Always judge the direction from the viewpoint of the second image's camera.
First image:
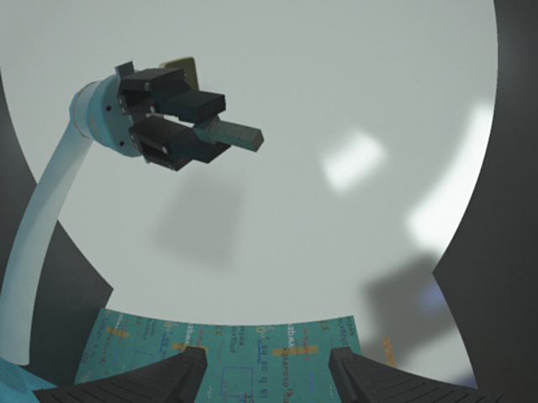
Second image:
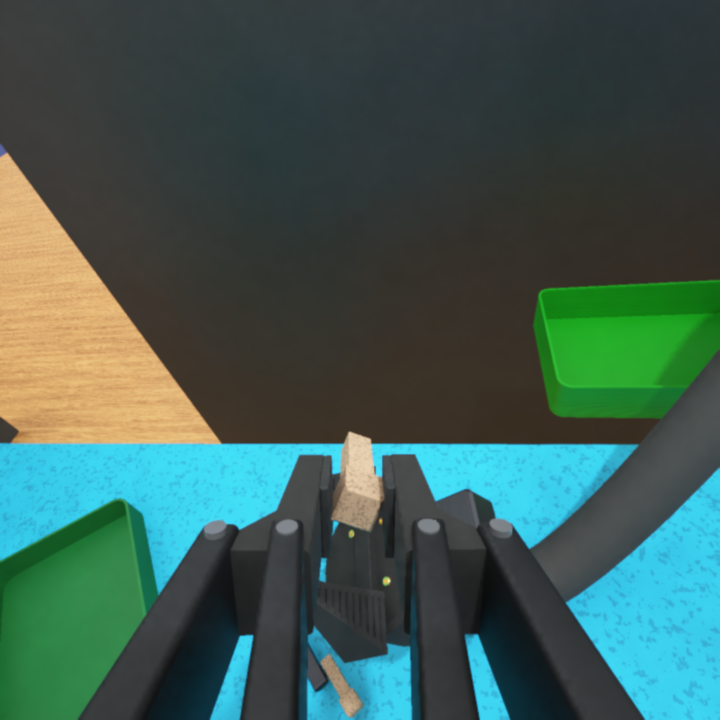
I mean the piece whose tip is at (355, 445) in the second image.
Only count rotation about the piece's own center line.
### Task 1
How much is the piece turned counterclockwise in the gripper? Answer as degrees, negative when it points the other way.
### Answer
-22
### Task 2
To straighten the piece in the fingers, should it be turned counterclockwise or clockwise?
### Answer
Counterclockwise
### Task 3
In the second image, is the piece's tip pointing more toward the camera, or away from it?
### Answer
Away
